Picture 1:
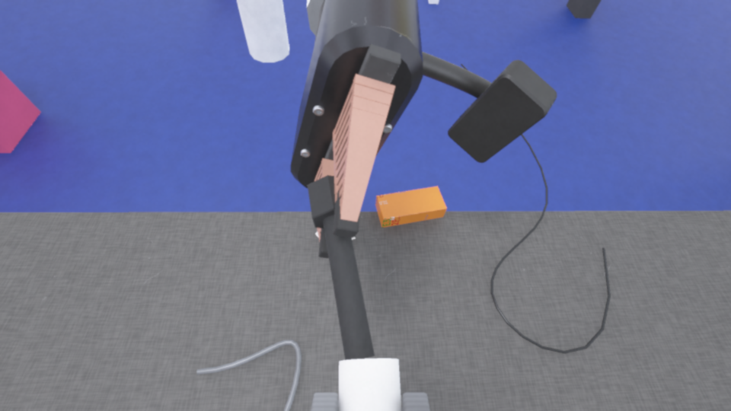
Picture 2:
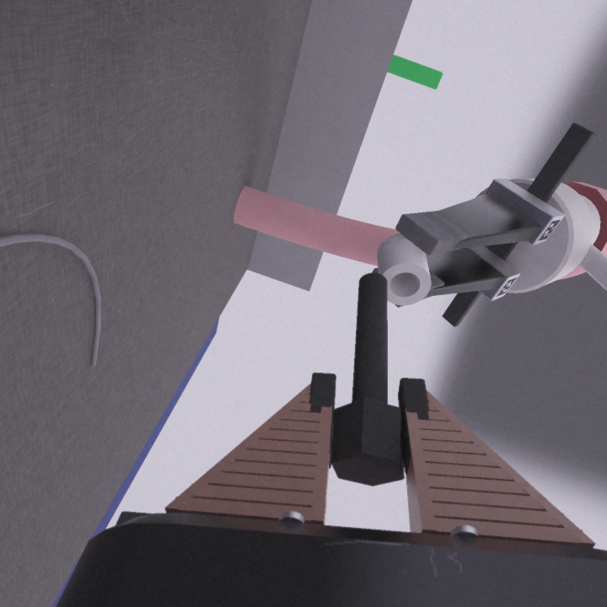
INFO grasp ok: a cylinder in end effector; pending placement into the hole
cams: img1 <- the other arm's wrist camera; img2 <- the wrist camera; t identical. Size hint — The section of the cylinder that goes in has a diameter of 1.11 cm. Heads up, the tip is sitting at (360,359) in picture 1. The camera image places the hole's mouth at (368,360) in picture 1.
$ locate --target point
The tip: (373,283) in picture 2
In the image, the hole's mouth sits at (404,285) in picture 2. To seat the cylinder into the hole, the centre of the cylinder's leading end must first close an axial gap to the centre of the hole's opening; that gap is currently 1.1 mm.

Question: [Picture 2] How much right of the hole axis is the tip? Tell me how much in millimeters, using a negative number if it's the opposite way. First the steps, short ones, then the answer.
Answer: Tip at (373,283), hole at (404,285)
Gap along the axis ≈ 1.1 mm
Pushed straight in, it lands at (373,281)
Its miss has a component of 31.4 px left
Scale that way ≈ 2.6 px/mm
Offset = 31.4 / 2.6 = 12.1 mm
Answer: -12.1

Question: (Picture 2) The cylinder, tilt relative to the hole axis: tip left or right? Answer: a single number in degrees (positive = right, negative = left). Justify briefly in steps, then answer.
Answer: Tip at (373,283)
50 mm back along its center line: (369,394)
If it were straight, that would be at (376,377)
The difference has a component of 9.0 px left
At about 3.27 px/mm, that's 9.0 / 3.27 = 2.8 mm
Its rear end leans asin(2.8 / 50) = 3° that way, so its tip points right
Answer: 3

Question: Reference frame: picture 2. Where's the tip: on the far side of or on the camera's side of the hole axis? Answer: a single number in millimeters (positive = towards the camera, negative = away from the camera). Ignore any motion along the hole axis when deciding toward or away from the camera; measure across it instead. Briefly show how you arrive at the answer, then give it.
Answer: Picture 2: tip at (373,283), hole at (404,285)
Picture 1: tip at (360,359), hole at (368,360)
Let g be the gap along the axis, d the offset away from picture 2's camera, and s the offset to the right in picture 2
s ≈ -12.1 mm
In picture 2 it looks -2.4 mm out along the axis: 0.58 g + 0.82 d + 0.05 s = -2.4
In picture 1 it looks 0.6 mm out along the axis: 1.0 g + 0.02 d + 0.04 s = 0.6
Solving: g = 1.1 mm, d = -3.0 mm
Answer: 3.0

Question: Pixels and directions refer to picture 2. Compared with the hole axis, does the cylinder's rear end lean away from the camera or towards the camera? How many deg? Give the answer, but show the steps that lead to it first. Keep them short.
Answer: Tip at (373,283)
50 mm back along its center line: (369,394)
If it were straight, that would be at (376,377)
The difference has a component of 18.9 px away from the camera
At about 2.24 px/mm, that's 18.9 / 2.24 = 8.4 mm
Its rear end leans asin(8.4 / 50) = 10° that way, so its tip points towards the camera
Answer: 10° away
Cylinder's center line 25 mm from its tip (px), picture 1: (348,292)
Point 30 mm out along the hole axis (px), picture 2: (411,335)
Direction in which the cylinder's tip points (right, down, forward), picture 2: [0.11, -0.74, 0.67]
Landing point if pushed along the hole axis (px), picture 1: (360,362)

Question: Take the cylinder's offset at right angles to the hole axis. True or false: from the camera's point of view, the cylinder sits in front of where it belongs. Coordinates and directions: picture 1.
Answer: False

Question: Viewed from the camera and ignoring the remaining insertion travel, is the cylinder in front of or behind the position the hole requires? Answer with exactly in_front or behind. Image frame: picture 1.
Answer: behind
